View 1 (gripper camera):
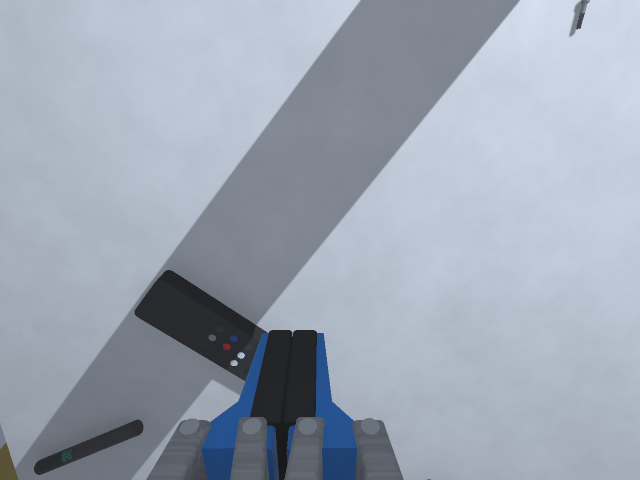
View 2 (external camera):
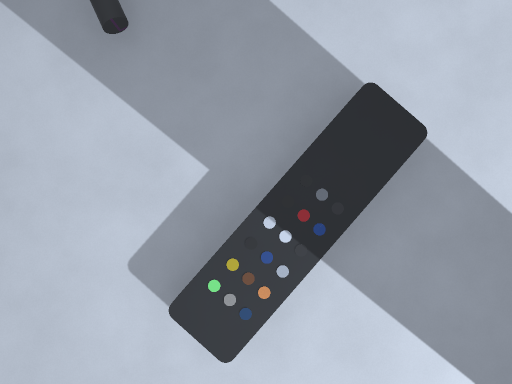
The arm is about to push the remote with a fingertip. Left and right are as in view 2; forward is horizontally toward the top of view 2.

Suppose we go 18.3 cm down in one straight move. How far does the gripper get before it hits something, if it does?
About 17.7 cm
